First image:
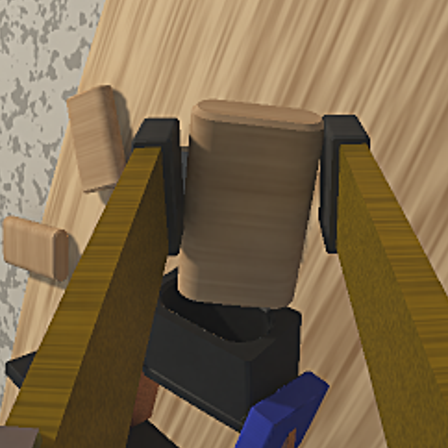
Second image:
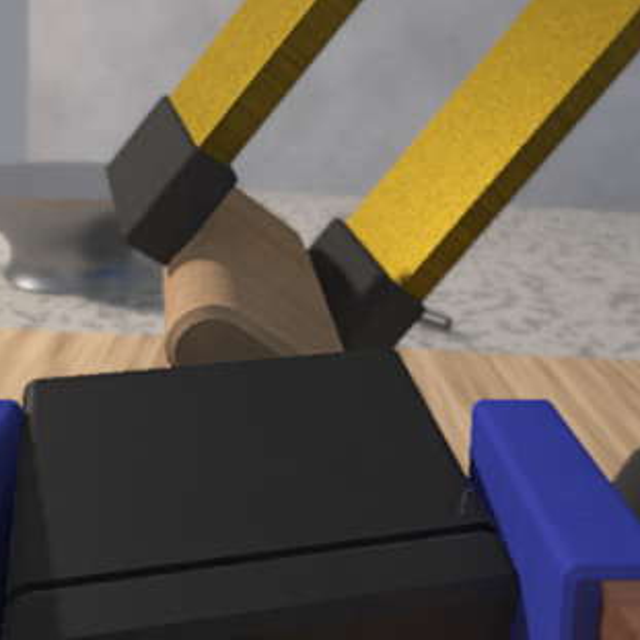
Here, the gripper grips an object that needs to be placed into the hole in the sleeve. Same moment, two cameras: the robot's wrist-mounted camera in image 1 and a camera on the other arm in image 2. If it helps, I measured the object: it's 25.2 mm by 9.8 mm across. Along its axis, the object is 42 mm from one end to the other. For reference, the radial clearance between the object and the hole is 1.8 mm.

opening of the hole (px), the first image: [214, 306]
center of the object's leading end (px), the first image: [235, 294]
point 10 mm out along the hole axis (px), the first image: [212, 270]
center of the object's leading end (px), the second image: [268, 388]
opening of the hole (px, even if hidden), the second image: [217, 444]
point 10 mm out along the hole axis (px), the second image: [203, 375]
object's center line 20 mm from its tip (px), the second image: [249, 292]
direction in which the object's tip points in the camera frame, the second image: [0.10, 0.34, -0.94]
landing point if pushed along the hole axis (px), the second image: [282, 434]
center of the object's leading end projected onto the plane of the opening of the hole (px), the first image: [236, 318]
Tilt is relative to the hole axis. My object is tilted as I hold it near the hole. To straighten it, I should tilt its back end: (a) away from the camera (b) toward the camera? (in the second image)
b
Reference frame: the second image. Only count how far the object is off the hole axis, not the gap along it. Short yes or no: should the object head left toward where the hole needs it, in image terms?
Yes
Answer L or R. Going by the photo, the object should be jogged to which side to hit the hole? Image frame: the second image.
L
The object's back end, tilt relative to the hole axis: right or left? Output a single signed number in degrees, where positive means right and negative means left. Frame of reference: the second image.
4
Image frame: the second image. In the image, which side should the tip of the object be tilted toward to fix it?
Right
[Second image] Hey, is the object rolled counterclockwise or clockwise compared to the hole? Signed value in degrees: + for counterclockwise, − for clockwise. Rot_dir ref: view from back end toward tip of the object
38
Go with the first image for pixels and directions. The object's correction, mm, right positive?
-4.7 mm
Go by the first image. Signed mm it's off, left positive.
-4.7 mm
